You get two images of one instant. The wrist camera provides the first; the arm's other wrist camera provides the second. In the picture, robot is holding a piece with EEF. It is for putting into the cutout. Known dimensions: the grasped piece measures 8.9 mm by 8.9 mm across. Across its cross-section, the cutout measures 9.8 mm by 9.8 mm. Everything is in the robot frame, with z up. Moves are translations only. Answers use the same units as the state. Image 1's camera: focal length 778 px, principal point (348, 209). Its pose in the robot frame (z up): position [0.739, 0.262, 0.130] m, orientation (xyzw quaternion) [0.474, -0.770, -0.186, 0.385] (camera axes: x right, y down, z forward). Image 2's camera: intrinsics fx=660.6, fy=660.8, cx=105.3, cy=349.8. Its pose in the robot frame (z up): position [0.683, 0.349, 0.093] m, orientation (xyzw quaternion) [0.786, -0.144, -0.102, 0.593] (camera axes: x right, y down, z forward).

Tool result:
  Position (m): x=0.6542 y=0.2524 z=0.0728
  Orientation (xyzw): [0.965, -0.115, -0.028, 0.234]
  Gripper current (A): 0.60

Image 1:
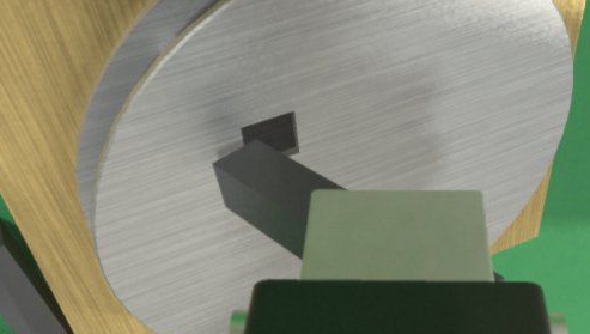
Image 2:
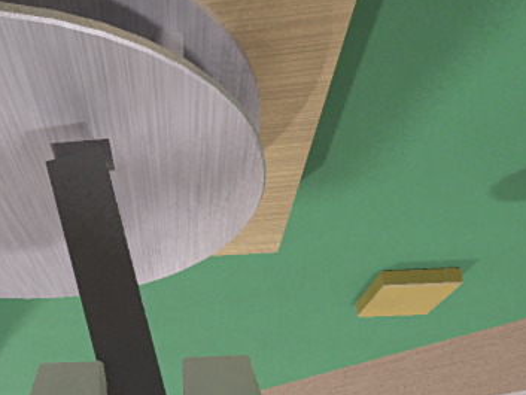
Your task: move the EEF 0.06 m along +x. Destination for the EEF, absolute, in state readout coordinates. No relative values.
x=0.7142 y=0.2524 z=0.0728
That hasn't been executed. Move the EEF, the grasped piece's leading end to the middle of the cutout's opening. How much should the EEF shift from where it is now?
x=-0.0018 y=-0.0072 z=-0.0054
